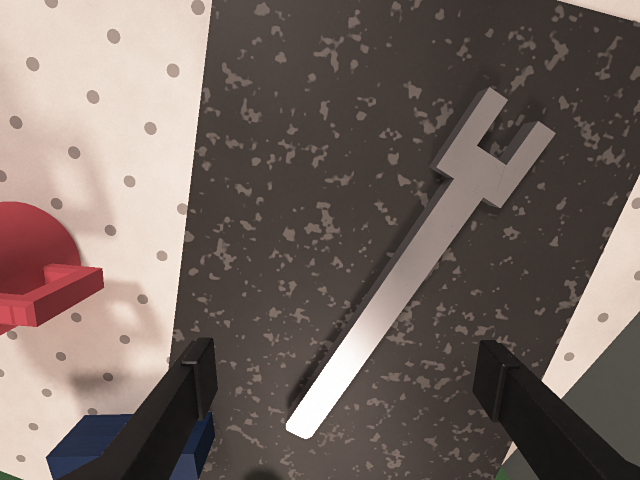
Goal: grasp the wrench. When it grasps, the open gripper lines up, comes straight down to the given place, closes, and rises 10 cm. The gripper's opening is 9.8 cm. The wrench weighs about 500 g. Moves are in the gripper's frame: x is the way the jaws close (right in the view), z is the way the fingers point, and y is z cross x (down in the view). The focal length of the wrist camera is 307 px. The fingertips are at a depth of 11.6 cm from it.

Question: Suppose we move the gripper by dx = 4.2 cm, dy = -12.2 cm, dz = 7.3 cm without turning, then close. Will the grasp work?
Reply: No.

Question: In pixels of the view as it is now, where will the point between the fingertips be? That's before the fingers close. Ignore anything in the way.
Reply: [424, 66]

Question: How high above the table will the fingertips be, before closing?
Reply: 0.8 cm
